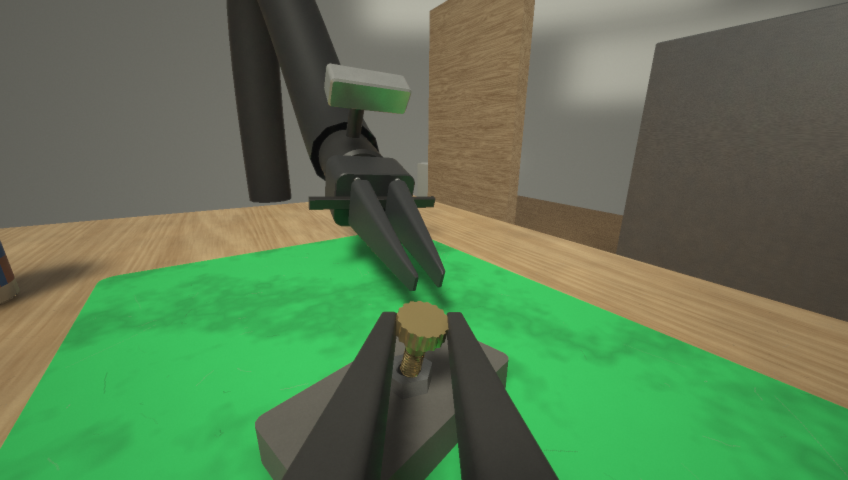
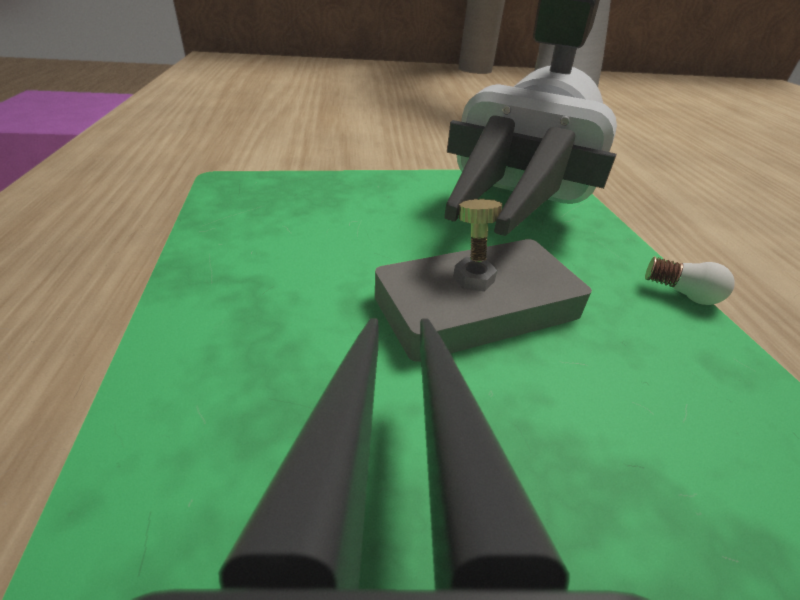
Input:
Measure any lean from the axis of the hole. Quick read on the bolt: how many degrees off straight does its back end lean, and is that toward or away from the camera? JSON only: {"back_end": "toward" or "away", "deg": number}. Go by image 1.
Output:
{"back_end": "toward", "deg": 11}
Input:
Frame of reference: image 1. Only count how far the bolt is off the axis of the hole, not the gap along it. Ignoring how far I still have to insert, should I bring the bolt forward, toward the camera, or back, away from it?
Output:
I should bring it back.
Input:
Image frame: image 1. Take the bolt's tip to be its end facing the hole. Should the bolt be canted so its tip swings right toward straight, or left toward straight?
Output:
Right
